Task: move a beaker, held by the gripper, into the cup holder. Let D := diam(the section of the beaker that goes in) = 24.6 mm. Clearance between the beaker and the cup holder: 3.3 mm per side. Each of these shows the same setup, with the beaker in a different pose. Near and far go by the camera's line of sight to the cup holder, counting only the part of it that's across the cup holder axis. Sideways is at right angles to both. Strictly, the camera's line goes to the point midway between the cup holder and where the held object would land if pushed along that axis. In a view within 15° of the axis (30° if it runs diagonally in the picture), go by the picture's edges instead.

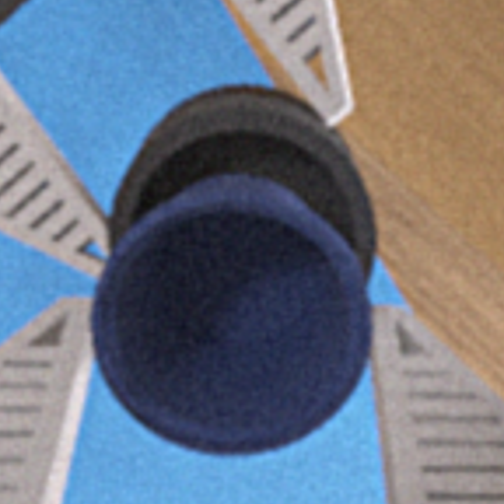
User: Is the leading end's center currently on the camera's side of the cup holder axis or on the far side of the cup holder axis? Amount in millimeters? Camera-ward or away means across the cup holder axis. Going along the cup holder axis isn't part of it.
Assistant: Far side, 2.7 mm
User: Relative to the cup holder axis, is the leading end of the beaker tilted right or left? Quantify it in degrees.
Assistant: 0°
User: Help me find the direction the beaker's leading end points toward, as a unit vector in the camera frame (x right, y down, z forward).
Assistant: [-0.04, -0.35, 0.93]
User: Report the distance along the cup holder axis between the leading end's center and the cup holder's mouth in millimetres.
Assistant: 0.2 mm

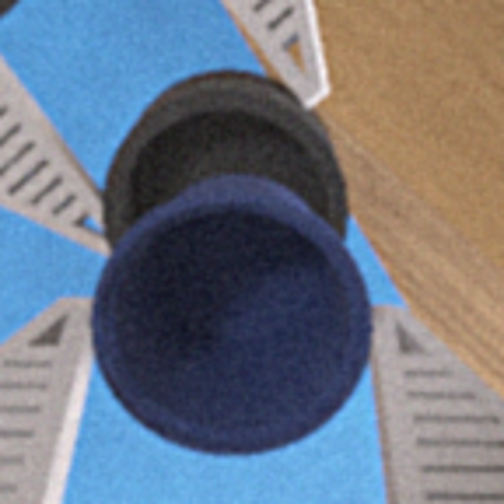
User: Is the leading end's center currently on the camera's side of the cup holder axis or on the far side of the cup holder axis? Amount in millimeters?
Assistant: Far side, 2.9 mm
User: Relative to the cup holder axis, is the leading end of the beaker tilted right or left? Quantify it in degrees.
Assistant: 0°
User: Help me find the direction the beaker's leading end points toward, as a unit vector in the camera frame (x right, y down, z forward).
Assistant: [-0.04, -0.36, 0.93]
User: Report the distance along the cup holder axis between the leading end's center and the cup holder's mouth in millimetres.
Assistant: 13.7 mm

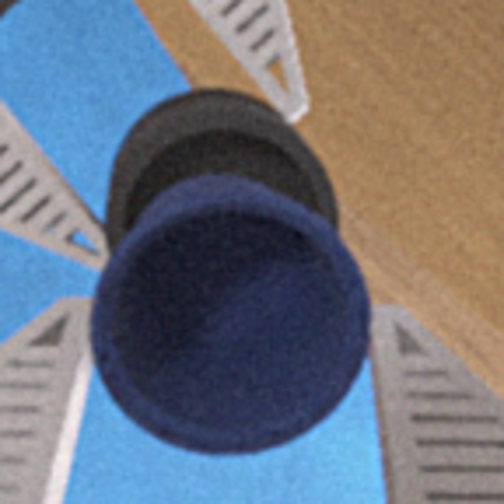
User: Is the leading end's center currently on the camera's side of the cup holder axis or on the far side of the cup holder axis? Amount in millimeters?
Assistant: Camera's side, 1.4 mm
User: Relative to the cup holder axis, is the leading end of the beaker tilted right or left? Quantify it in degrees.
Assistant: 0°
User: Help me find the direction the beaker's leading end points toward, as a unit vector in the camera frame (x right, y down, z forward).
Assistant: [-0.15, -0.35, 0.92]
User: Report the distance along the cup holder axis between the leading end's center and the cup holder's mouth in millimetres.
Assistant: 20.5 mm

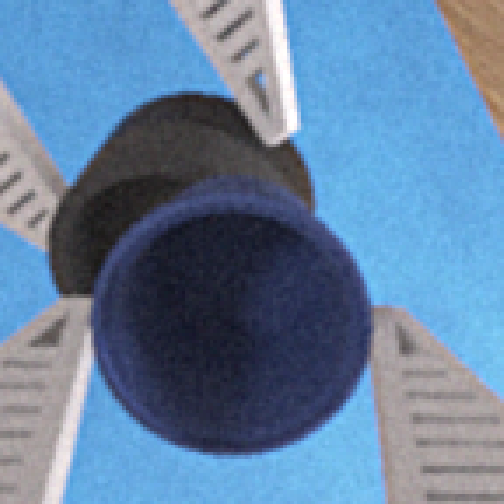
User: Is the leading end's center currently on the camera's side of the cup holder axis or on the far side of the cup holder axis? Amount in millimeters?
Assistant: Camera's side, 9.6 mm
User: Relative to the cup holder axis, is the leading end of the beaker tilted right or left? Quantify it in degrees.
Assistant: Left, 4°
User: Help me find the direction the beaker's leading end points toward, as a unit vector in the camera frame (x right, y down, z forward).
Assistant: [-0.04, -0.36, 0.93]
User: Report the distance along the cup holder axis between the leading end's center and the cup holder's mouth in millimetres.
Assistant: 4.8 mm

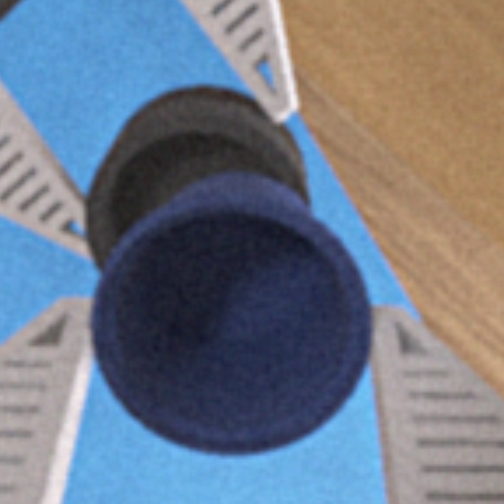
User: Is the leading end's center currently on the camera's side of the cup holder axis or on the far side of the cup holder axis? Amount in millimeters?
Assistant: Camera's side, 4.4 mm
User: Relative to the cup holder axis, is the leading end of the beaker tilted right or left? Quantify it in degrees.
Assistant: 0°
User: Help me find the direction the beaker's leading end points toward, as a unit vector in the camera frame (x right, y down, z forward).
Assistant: [-0.04, -0.37, 0.93]
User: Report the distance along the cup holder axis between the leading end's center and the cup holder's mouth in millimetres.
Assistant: 24.8 mm

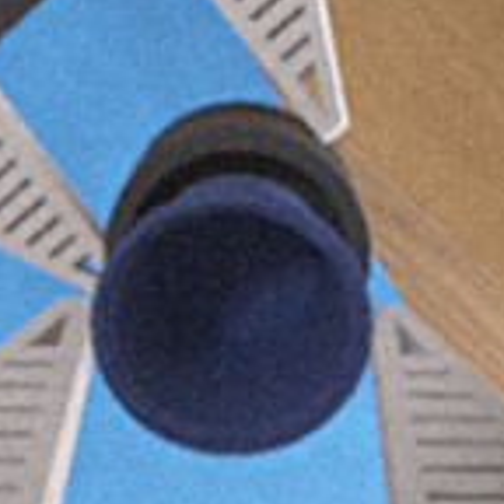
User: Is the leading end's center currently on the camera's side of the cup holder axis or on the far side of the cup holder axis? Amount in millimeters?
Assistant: 0.0 mm
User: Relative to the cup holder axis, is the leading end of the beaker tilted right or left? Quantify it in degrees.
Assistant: 0°
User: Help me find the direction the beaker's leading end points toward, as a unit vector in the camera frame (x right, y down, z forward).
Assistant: [-0.04, -0.36, 0.93]
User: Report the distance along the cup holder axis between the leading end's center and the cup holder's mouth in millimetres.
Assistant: 0.1 mm

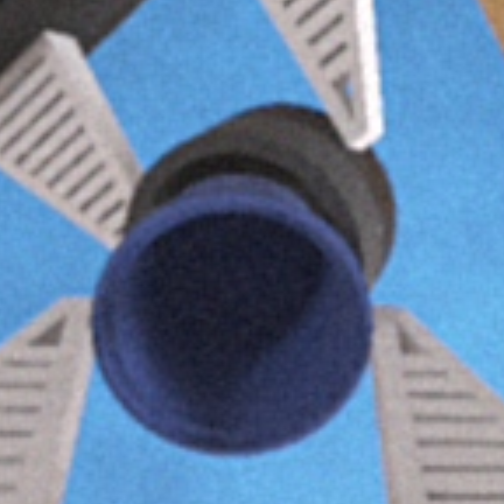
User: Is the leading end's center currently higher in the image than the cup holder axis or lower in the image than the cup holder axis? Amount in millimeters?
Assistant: Higher, 1.8 mm
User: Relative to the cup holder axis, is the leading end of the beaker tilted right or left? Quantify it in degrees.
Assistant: Left, 18°
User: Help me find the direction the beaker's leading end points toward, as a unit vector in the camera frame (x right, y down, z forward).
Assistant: [-0.04, -0.36, 0.93]
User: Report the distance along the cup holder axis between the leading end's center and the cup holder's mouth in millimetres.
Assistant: 6.8 mm
